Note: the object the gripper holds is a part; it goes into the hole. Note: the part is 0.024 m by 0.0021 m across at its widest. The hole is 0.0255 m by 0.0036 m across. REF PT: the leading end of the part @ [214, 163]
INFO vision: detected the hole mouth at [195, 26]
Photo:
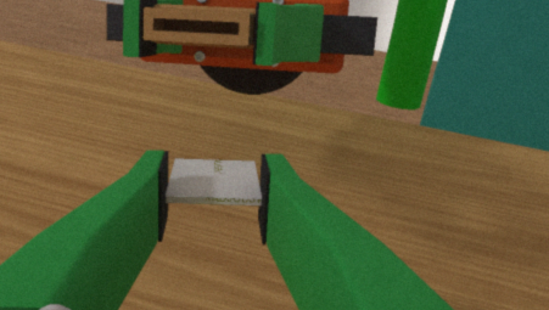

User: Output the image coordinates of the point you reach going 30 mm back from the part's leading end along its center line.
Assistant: [213, 198]
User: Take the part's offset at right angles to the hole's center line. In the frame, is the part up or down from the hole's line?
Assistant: It's down from the line in the frame.
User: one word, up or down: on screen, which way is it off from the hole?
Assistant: down
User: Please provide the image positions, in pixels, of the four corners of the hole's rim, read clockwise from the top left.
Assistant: [153, 17], [239, 22], [238, 35], [152, 30]
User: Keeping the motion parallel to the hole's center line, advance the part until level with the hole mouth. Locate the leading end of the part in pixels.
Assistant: [215, 161]
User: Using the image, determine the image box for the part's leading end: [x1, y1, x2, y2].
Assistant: [175, 158, 254, 167]
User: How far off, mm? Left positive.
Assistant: -5.7 mm
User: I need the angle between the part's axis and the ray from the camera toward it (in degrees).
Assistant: 17°
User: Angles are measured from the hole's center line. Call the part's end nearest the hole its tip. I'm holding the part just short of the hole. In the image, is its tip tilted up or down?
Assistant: Up
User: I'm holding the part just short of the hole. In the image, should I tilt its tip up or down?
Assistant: Down
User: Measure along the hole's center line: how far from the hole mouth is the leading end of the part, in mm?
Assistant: Unclear from nearly end-on: roughly 0 to 17 mm. A look from the side would settle it.
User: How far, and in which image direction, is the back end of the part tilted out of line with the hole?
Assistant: 9° to the right
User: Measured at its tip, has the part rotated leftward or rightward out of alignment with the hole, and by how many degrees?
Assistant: Leftward, 9°
